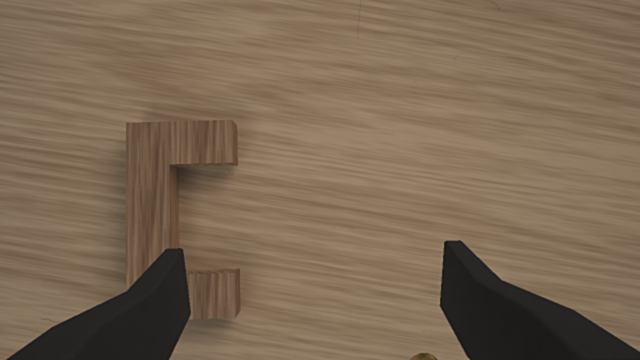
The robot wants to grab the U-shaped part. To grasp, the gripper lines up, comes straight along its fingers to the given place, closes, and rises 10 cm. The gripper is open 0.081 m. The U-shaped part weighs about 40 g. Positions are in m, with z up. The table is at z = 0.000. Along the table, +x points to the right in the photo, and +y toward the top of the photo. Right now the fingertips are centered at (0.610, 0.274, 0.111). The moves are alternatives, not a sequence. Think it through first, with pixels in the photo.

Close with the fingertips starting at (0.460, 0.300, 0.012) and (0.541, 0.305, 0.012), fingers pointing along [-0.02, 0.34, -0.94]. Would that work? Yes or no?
Open fingertips: (46, 201) and (191, 193)
Their height above the table: 0.012 m
Way in: clear.
The fingers overlap it by 0.008 m from their tips.
Width at the pads: 0.026 m
Once gripped, the pads press on it about 5° from head-on.
Weight: about 40 g
Center of mass: (173, 218)
The pads can hold that.
Answer: Yes

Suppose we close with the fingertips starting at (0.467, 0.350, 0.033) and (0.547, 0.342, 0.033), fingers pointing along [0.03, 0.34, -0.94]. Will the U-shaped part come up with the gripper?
Open fingertips: (35, 104) and (193, 119)
Their height above the table: 0.033 m
Way in: clear.
Between the pads: nothing. They close 0.015 m short of it.
Answer: No.

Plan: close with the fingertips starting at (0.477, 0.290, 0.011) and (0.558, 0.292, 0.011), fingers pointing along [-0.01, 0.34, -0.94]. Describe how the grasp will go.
Open fingertips: (77, 219) and (222, 215)
Their height above the table: 0.011 m
Way in: clear.
The fingers overlap it by 0.009 m from their tips.
Width at the pads: 0.023 m
Once gripped, the pads press on it head-on.
Weight: about 40 g
Center of mass: (173, 218)
The pads can hold that.
Answer: It's held firmly, and lifts cleanly.

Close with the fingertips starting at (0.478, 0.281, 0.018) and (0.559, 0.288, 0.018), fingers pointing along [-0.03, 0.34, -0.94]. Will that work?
Open fingertips: (70, 236) and (220, 223)
Their height above the table: 0.018 m
Way in: clear.
The fingers overlap it by 0.002 m from their tips.
Width at the pads: 0.023 m
Once gripped, the pads press on it about 5° from head-on.
Weight: about 40 g
Center of mass: (173, 218)
The pads can hold that.
Answer: Yes

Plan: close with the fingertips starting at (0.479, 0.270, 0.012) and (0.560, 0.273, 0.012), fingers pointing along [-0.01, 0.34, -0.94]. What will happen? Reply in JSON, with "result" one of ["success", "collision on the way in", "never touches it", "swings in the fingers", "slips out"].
Open fingertips: (77, 255) and (223, 251)
Their height above the table: 0.012 m
Way in: a finger hits the U-shaped part at (231, 277).
Answer: {"result": "collision on the way in"}

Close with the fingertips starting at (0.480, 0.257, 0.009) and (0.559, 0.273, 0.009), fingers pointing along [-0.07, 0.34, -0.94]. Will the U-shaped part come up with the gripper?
Open fingertips: (81, 278) and (224, 249)
Their height above the table: 0.009 m
Way in: a finger hits the U-shaped part at (235, 275).
Answer: No
